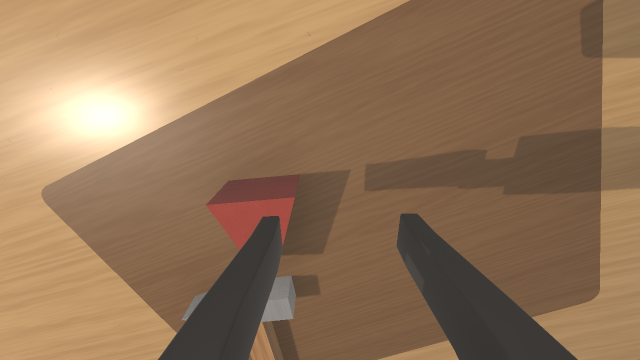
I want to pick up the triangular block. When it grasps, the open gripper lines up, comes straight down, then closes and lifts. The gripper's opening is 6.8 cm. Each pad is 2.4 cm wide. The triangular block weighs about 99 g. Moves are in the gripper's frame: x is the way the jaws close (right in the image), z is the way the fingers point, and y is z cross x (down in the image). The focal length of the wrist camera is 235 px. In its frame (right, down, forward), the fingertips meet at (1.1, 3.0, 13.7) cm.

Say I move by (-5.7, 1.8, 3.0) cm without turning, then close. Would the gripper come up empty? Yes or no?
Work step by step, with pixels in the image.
Open fingertips: (212, 231) and (305, 229)
Their height above the table: 4.0 cm
Way in: clear.
The fingers overlap it by 0.3 cm from their tips.
Width at the pads: 5.0 cm
Once gripped, the pads press on it about 20° from head-on.
Weight: about 99 g
Center of mass: (264, 219), 0.3 cm horizontally from the middle of where it's gripped
The pads can hold that.
Answer: No

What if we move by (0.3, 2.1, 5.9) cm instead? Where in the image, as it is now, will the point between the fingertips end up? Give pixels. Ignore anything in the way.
(337, 211)
